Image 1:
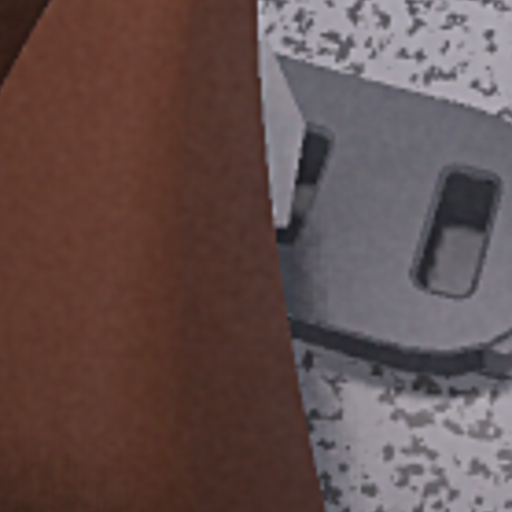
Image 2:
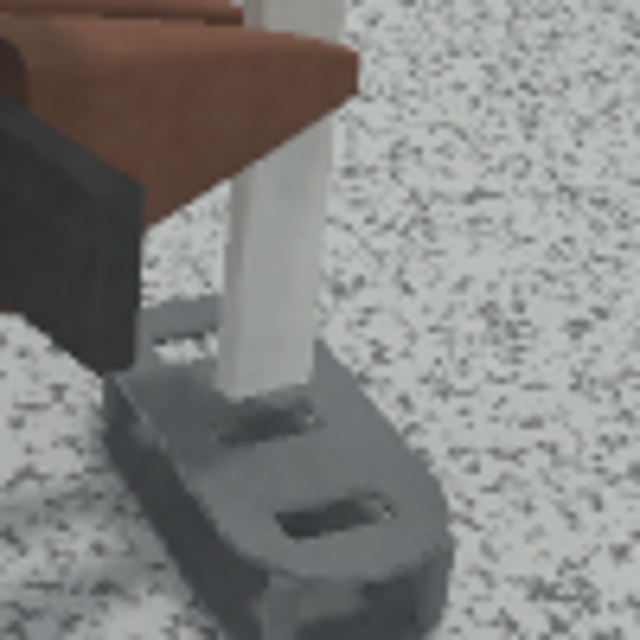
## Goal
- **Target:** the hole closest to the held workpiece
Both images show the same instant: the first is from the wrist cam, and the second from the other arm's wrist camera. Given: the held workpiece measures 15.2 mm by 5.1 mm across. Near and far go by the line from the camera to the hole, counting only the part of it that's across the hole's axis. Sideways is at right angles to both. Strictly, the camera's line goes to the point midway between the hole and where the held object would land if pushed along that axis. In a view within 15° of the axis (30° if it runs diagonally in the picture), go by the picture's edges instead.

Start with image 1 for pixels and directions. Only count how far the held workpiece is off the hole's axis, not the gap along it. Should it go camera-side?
No.
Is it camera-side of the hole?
Yes.
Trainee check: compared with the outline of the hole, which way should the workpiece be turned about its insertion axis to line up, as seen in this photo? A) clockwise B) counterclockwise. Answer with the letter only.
A
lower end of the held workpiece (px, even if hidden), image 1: (278, 173)
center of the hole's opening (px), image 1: (287, 181)
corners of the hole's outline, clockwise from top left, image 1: (285, 121), (332, 135), (291, 246), (241, 229)
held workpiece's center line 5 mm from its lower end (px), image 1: (268, 155)
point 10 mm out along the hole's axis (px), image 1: (275, 151)
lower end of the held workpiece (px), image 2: (262, 386)
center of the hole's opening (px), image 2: (267, 421)
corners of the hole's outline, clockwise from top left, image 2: (207, 418), (307, 399), (327, 424), (226, 444)
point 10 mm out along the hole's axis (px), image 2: (273, 369)
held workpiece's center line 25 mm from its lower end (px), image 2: (275, 237)
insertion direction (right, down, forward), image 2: [-0.09, 0.88, 0.47]
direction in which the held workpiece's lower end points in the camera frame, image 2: [-0.07, 0.93, 0.36]
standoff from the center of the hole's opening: 7.6 mm
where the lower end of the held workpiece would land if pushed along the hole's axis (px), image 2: (258, 426)
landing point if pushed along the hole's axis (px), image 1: (288, 195)
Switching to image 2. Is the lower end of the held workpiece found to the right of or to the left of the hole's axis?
left
